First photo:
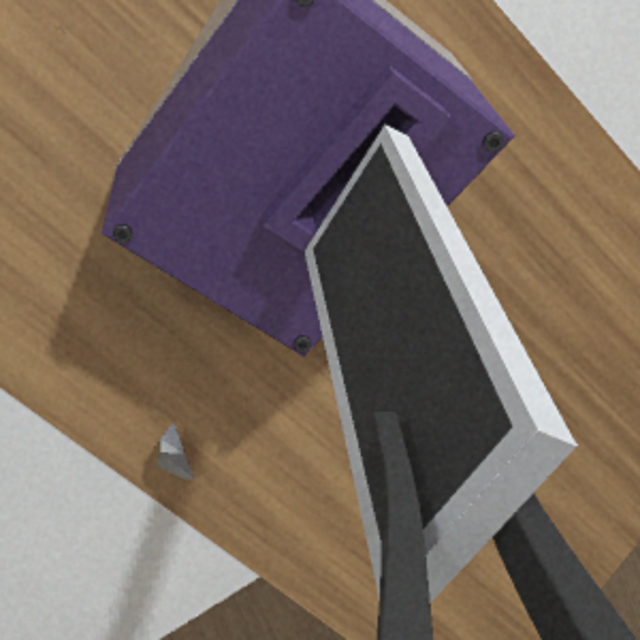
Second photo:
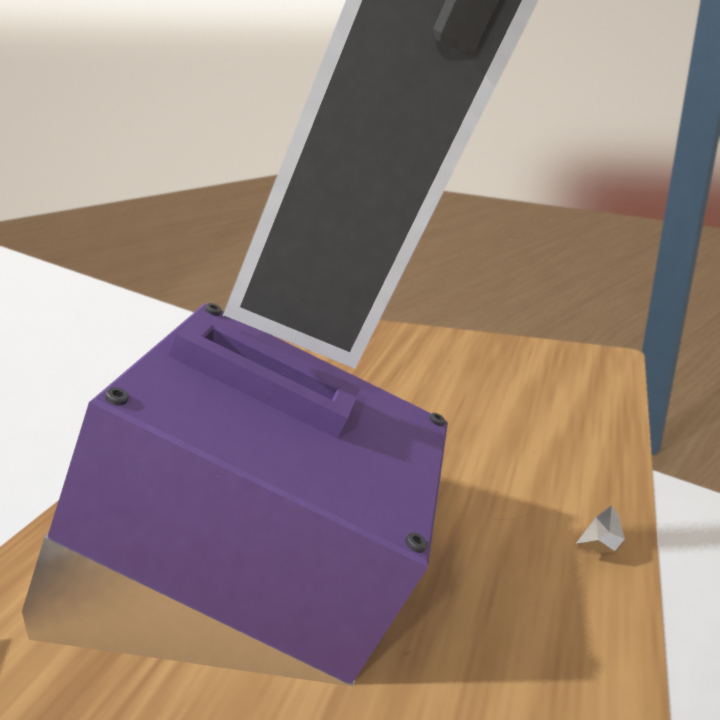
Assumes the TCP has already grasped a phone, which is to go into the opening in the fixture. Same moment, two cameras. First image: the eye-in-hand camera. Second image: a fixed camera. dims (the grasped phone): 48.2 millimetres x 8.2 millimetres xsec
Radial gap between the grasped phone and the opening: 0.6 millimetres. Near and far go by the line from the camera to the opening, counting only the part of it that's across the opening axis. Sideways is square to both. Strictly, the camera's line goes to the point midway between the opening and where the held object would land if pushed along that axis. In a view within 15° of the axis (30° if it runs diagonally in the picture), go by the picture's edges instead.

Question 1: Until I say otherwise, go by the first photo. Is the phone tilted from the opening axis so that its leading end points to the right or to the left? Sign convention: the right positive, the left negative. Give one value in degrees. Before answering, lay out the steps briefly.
Leading end at (354, 195)
50 mm back along its center line: (384, 280)
If it were straight, that would be at (381, 279)
The difference has a component of 2.2 px to the right
At about 3.89 px/mm, that's 2.2 / 3.89 = 0.6 mm
Its back end leans asin(0.6 / 50) = 1° that way, so its leading end points to the left
Answer: -1
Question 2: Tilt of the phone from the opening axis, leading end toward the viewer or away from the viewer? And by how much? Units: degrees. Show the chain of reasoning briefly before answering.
If it were straight, the phone would be seen about 27° from end-on
It's seen about 28° from end-on
Its back end leans 28 - 27 = 1° away from the viewer, so its leading end points toward the viewer
Answer: 1° toward
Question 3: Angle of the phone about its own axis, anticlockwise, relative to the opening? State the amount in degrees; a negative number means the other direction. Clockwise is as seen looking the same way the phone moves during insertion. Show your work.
Across its leading end, its midline runs from (315, 256) to (396, 130)
Matched to the opening, that would run from (305, 250) to (407, 136)
So it's rolled about 9° anticlockwise
Answer: 9
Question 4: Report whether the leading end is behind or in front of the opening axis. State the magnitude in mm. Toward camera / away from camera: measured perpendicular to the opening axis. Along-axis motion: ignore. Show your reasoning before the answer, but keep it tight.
The first photo: leading end at (354, 195), opening at (354, 173)
The second photo: leading end at (291, 337), opening at (272, 362)
Let g be the gap along the axis, d the offset away from the first photo's camera, and s the offset to the right in the first photo
s ≈ -2.1 mm
In the first photo it looks 6.4 mm out along the axis: 0.43 g + 0.9 d + 0.01 s = 6.4
In the second photo it looks 10.5 mm out along the axis: 0.88 g + 0.37 d + 0.3 s = 10.5
Solving: g = 12.1 mm, d = 1.4 mm
Answer: 1.4 mm behind
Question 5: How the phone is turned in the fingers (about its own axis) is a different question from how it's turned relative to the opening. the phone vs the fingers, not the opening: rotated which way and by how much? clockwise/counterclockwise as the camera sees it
clockwise, 27°
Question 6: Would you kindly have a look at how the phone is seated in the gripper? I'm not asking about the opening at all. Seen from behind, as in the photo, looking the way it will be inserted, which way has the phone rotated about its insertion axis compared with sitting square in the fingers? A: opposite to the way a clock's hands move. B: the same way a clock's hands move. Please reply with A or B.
B
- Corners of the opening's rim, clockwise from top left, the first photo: (395, 106), (417, 123), (316, 236), (295, 221)
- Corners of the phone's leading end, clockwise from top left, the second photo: (227, 305), (355, 358), (355, 368), (222, 315)
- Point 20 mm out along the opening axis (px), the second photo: (293, 314)
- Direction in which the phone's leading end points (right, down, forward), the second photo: [-0.41, 0.82, 0.41]
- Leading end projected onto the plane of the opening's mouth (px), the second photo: (278, 365)
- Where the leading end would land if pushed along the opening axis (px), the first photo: (349, 179)
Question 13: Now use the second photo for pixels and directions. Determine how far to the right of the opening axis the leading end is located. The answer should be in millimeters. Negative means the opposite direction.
2.5
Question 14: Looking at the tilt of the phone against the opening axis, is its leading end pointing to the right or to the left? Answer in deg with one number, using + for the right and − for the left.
0
